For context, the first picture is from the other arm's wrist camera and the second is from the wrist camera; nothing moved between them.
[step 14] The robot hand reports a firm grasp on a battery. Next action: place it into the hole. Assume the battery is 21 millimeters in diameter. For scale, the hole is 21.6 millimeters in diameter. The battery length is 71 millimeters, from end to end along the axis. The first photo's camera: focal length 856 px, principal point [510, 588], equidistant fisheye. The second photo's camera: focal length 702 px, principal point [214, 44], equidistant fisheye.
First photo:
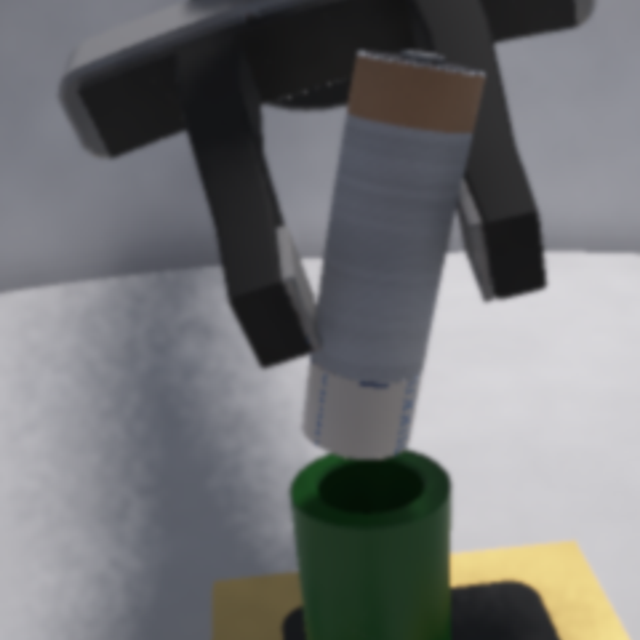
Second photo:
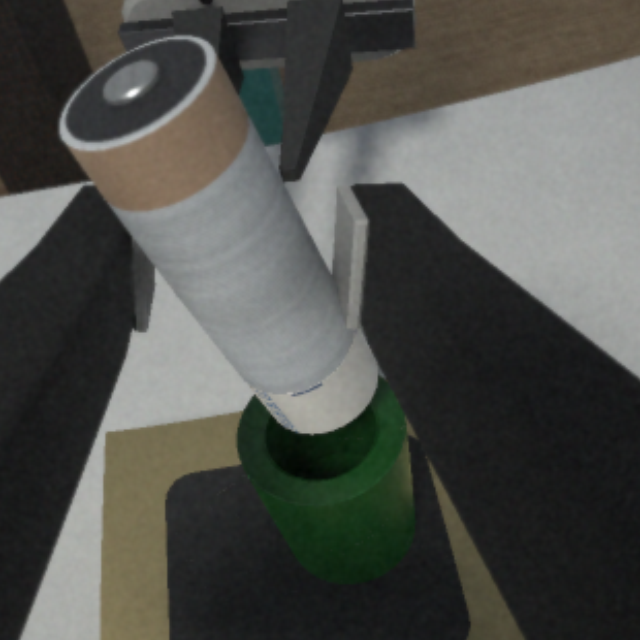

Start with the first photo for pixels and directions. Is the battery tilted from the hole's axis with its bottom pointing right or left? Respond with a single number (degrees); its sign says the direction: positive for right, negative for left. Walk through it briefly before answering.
Bottom at [355, 433]
50 mm back along its center line: [399, 175]
If it were straight, that would be at [348, 172]
The difference has a component of 50.8 px right
At about 6.0 px/mm, that's 50.8 / 6.0 = 8.5 mm
Its tail end leans asin(8.5 / 50) = 10° that way, so its bottom points left
Final answer: -10

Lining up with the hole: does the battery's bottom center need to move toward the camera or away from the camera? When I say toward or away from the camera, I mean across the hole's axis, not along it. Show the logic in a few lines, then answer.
The first photo: bottom at [355, 433], hole at [370, 483]
The second photo: bottom at [322, 383], hole at [319, 428]
Let g be the gap along the axis, d the offset away from the first photo's camera, and s the offset to the right in the first photo
s ≈ -2.4 mm
In the first photo it looks 9.7 mm out along the axis: 0.86 g + 0.51 d = 9.7
In the second photo it looks 7.8 mm out along the axis: 0.47 g - 0.86 d + 0.17 s = 7.8
Solving: g = 12.8 mm, d = -2.6 mm
Final answer: Away

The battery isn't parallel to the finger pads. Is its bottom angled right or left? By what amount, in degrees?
Left, 24 degrees

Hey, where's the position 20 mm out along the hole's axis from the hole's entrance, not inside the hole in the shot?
[367, 392]

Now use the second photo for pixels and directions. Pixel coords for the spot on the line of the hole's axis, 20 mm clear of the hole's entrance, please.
[303, 377]

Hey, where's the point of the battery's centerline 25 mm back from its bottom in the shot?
[272, 307]

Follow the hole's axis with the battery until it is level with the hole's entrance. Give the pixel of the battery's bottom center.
[331, 415]

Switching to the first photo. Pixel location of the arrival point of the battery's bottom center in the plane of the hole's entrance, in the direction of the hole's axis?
[358, 490]

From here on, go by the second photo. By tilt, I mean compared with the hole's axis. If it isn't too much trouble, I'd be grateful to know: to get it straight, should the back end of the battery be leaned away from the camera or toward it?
Toward

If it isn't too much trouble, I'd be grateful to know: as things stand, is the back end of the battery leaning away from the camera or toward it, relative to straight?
Away
